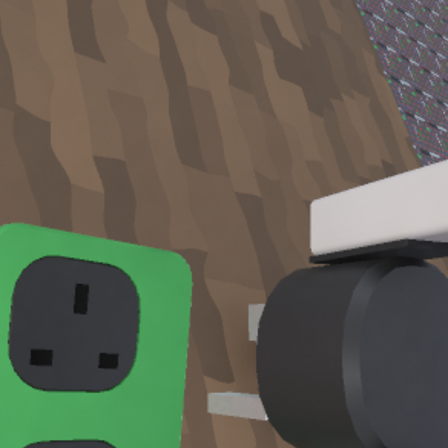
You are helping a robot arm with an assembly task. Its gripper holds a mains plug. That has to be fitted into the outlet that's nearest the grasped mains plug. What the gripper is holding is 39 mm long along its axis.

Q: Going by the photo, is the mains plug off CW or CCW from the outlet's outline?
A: It's off 3° CCW.

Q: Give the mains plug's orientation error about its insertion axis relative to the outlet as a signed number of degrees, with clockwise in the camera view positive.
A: -3°

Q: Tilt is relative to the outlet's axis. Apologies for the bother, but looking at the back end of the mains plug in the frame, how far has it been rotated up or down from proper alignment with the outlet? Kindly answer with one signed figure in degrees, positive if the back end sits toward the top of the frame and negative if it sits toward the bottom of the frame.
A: +3°

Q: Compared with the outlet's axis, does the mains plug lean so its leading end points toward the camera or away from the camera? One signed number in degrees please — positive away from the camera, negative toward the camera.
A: 2

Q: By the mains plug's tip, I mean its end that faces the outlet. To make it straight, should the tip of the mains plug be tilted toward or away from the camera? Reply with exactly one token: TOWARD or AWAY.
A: TOWARD

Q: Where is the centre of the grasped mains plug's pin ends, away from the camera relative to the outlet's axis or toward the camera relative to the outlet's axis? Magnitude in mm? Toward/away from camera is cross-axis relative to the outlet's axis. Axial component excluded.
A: Away, 13.1 mm

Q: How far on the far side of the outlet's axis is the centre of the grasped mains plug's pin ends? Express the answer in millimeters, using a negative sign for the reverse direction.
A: 13.1
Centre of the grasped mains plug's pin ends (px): (254, 356)
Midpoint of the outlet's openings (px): (79, 325)
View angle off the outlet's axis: 32°
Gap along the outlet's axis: 53.8 mm
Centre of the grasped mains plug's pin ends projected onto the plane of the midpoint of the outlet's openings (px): (116, 343)
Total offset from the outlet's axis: 13.8 mm
